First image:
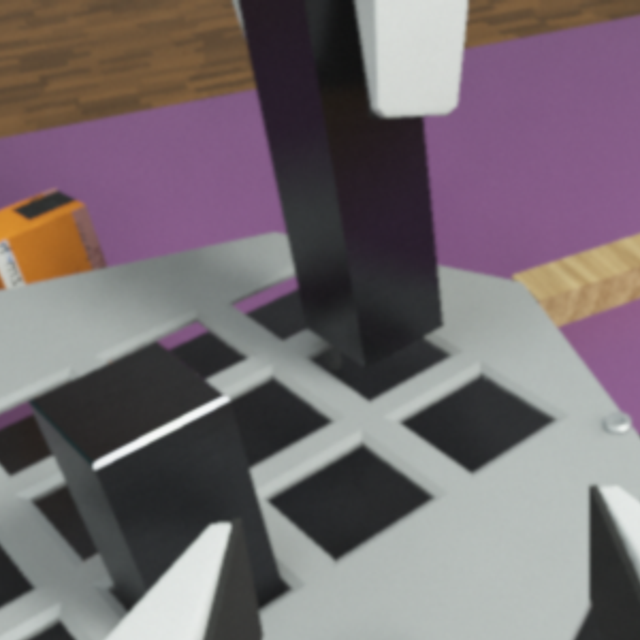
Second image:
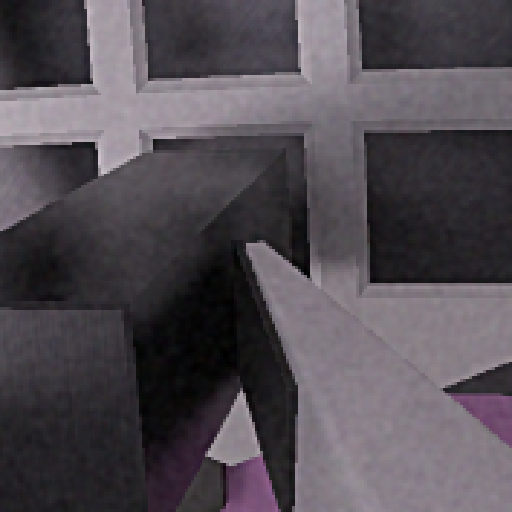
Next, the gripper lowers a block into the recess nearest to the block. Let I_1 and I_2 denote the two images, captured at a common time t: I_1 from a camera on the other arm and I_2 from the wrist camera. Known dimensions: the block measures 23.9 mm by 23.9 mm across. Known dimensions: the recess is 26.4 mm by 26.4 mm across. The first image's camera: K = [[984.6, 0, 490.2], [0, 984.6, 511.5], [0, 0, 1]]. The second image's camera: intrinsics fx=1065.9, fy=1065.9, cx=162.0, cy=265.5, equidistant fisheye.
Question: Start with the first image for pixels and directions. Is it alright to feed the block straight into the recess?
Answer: Yes. It's lined up and straight, so guide it straight in.
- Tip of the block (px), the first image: (375, 328)
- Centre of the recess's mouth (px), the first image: (378, 352)
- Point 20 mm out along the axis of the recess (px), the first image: (367, 281)
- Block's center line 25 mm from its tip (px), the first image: (360, 235)
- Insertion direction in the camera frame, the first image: [0.05, 0.72, 0.70]
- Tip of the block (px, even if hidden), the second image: (219, 221)
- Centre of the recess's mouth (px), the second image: (230, 213)
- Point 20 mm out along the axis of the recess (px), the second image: (204, 240)
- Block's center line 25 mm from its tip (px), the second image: (182, 258)
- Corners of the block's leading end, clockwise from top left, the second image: (147, 155), (283, 150), (290, 287), (157, 287)
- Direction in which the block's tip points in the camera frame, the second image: [0.26, -0.25, 0.93]
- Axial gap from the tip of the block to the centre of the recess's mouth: 7 mm
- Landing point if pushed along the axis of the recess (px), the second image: (227, 212)
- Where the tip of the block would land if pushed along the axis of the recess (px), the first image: (378, 353)
